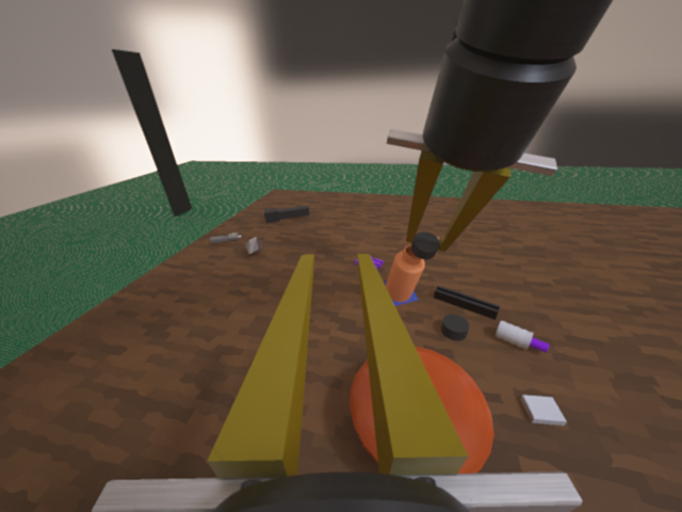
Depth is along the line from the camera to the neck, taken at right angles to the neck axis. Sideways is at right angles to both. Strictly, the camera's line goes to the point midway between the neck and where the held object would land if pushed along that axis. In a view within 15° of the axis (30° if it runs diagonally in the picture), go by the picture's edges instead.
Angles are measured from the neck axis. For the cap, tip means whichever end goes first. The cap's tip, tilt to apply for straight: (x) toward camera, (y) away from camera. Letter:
x
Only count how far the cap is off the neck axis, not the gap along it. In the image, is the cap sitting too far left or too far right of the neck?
Right
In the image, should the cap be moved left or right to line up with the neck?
Left
